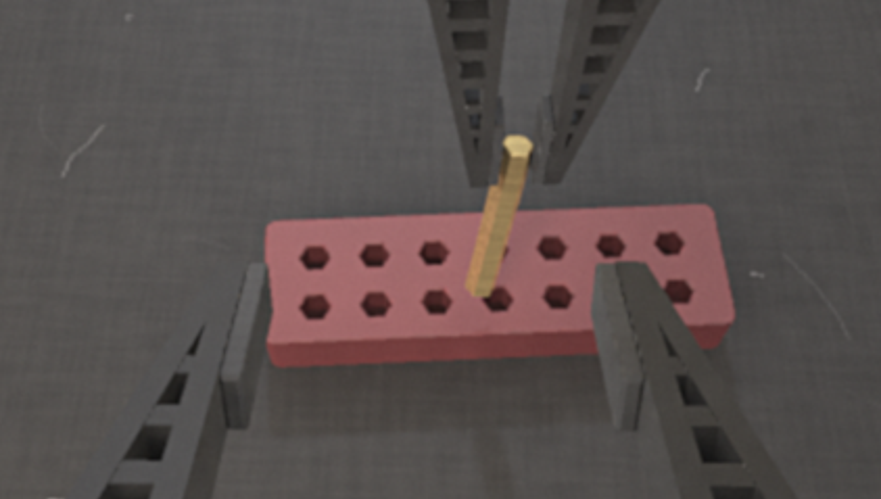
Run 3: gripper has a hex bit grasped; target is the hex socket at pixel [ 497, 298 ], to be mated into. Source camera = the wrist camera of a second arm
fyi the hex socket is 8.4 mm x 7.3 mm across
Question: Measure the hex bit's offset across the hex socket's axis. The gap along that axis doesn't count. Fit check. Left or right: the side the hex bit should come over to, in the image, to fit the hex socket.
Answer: Right
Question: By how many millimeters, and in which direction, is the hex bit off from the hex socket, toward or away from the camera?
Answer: 2.2 mm toward the camera
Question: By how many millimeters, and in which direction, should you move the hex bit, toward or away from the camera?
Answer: 2.2 mm away from the camera
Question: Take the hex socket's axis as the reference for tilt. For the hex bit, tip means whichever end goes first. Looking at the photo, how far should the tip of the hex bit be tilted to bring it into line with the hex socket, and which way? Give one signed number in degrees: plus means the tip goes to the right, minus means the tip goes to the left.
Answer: 5°
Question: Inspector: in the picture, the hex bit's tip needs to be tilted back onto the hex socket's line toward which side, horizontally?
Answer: Right
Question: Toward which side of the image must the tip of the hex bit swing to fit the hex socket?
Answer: Right
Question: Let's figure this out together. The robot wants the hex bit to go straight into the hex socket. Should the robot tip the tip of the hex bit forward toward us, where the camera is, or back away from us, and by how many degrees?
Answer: Back away from us, 13 degrees.
